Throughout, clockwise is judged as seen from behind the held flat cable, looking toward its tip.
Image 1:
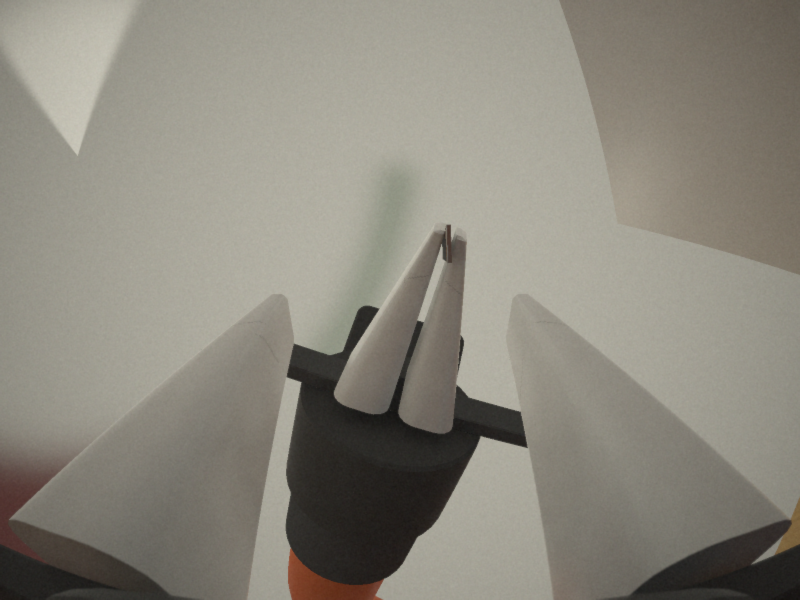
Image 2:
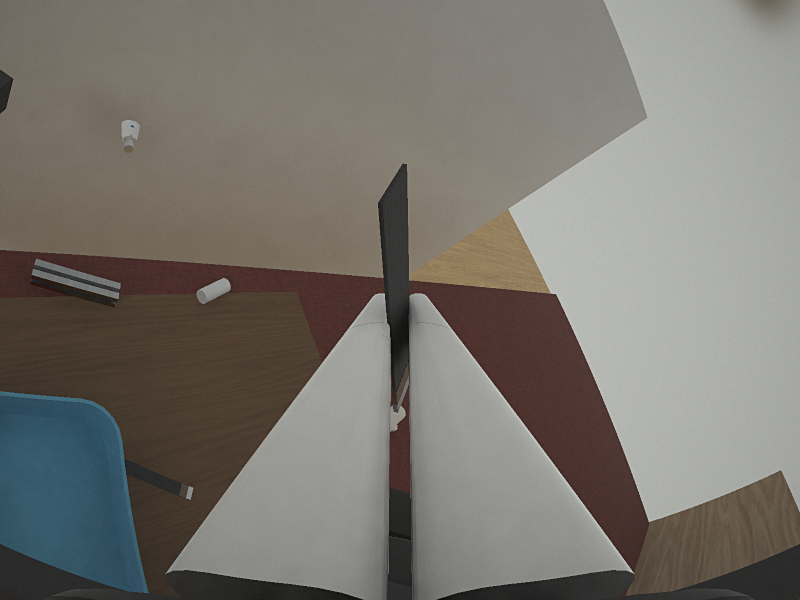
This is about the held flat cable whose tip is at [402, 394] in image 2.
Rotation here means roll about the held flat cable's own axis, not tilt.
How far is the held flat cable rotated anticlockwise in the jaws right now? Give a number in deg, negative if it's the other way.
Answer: -19
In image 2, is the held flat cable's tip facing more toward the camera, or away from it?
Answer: away
